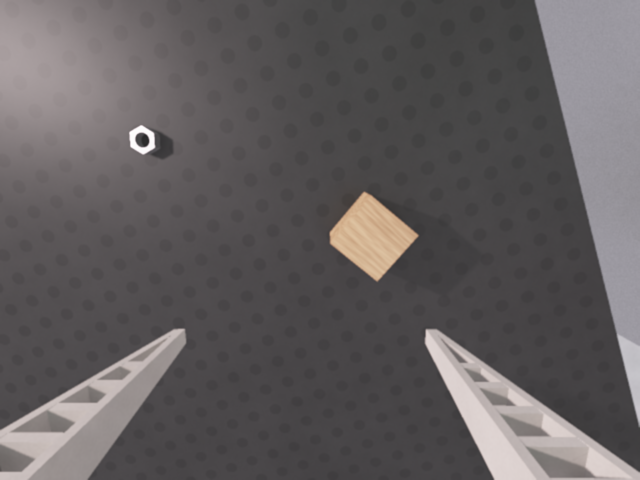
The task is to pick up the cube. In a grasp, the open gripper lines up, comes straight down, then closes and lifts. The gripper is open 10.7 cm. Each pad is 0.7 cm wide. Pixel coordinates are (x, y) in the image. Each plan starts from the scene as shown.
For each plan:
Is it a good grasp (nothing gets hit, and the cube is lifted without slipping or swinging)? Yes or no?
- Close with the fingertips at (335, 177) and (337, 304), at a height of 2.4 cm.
No
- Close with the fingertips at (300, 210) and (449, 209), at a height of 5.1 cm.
No
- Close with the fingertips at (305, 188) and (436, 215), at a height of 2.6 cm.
No
